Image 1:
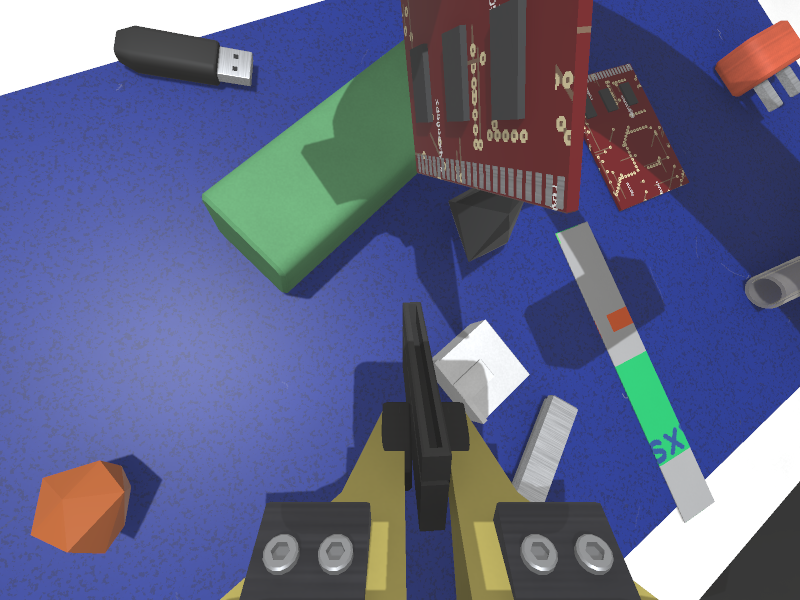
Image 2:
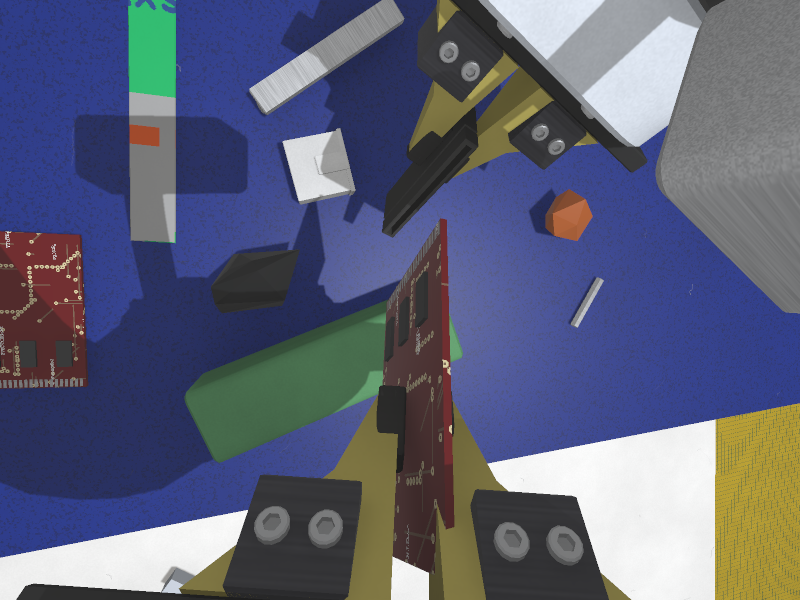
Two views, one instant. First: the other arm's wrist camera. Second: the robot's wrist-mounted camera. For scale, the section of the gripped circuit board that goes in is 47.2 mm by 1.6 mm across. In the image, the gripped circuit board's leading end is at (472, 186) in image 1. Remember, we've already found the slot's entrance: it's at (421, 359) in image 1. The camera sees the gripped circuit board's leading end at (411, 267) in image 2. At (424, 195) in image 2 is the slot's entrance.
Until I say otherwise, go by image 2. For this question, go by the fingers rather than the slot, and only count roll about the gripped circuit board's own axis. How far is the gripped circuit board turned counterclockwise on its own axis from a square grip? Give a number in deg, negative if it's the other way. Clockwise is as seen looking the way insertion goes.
-15
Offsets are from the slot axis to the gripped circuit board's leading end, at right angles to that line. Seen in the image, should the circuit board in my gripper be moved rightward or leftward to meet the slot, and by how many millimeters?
Rightward, 2.9 mm
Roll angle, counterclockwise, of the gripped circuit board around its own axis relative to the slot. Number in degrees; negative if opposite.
15
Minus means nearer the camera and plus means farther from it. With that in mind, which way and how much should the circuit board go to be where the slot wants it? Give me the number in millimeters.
+8.2 mm
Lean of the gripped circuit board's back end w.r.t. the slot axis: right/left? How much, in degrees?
2° right
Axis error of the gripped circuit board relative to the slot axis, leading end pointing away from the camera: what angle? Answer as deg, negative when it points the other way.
-8
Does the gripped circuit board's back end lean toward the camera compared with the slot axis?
no
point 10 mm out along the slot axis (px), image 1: (422, 322)
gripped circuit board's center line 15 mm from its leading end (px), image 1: (468, 83)
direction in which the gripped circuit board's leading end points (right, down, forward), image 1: [0.11, 0.90, 0.42]
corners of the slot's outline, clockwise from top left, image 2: (466, 144), (471, 148), (391, 235), (386, 232)
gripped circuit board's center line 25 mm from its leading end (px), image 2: (409, 352)
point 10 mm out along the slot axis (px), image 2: (423, 215)
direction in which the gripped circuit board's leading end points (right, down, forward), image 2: [0.03, -0.89, 0.45]
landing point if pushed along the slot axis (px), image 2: (417, 176)
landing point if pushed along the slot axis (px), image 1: (456, 374)
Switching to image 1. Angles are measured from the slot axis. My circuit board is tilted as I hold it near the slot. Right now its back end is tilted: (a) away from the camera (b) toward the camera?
a
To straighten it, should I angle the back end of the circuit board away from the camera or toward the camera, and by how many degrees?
Toward the camera, 5 degrees
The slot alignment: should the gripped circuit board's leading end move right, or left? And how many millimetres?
7.7 mm left
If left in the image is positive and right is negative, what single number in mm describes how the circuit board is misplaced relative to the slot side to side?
-7.7 mm
